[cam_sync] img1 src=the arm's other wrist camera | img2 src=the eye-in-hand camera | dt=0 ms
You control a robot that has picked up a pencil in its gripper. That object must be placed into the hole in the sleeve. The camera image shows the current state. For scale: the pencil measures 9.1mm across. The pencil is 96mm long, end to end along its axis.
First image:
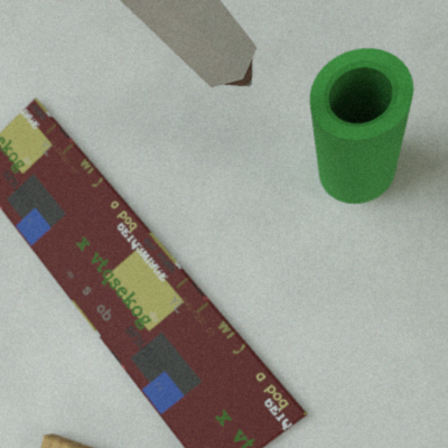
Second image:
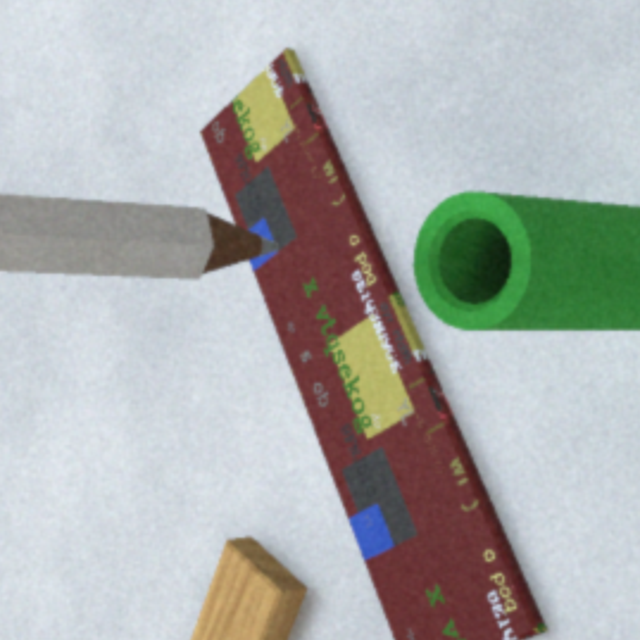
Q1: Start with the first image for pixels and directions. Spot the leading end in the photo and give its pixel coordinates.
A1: x=249, y=83
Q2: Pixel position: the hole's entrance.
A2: x=360, y=93
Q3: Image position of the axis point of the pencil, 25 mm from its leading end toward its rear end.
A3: x=187, y=16
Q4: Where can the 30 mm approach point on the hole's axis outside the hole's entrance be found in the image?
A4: x=364, y=4
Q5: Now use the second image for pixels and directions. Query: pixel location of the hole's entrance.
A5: x=469, y=260
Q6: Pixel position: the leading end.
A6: x=276, y=247
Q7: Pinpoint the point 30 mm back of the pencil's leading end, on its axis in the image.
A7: x=37, y=233
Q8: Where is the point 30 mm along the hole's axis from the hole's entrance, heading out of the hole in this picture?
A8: x=272, y=252
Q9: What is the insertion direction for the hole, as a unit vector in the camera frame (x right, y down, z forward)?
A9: [0.83, 0.03, 0.56]
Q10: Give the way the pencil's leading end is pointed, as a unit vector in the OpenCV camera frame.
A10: [0.92, 0.05, 0.40]
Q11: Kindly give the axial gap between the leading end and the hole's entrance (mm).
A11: 13.7 mm
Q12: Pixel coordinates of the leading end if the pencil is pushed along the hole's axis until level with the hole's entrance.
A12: x=358, y=251
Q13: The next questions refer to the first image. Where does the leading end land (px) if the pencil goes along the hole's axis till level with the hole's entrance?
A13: x=258, y=114
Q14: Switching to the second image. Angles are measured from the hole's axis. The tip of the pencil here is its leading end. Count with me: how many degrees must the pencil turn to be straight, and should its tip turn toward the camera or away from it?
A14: 10 degrees, away from the camera.
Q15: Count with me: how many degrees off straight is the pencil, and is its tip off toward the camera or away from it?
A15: 10 degrees, toward the camera.
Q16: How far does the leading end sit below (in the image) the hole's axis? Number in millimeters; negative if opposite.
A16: -0.5
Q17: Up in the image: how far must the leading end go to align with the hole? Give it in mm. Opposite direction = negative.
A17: -0.5
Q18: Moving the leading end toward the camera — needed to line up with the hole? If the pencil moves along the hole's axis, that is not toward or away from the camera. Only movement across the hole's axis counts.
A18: Yes
